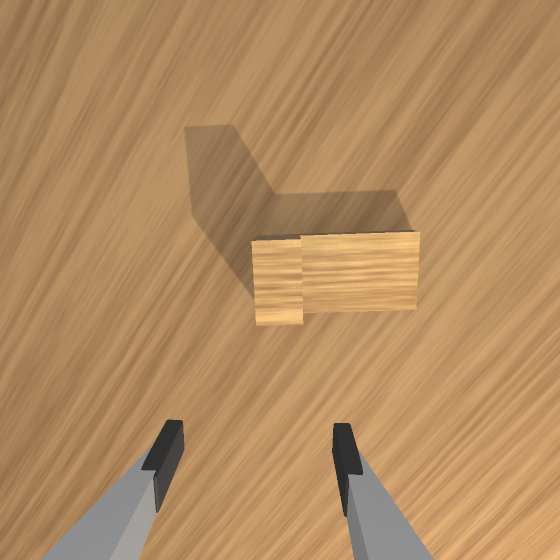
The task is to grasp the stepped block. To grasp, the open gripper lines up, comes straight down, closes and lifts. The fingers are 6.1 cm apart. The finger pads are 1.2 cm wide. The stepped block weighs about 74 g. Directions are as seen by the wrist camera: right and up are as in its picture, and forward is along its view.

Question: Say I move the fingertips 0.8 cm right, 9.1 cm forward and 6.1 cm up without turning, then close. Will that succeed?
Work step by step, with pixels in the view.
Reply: Open fingertips: [234, 284] and [324, 285]
Their height above the table: 1.7 cm
Way in: clear.
The fingers overlap it by 2.0 cm from their tips.
Width at the pads: 3.0 cm
Once gripped, the pads press on it head-on.
Weight: about 74 g
Center of mass: [319, 274], 2.9 cm horizontally from the middle of where it's gripped
The pads can hold that.
Answer: Yes

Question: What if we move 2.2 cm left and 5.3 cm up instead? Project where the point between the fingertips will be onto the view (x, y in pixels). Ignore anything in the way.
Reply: [205, 308]

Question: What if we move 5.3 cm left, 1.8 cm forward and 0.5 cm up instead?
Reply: [147, 407]

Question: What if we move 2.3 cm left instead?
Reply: [202, 436]

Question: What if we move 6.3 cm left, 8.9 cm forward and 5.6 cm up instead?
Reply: [172, 292]
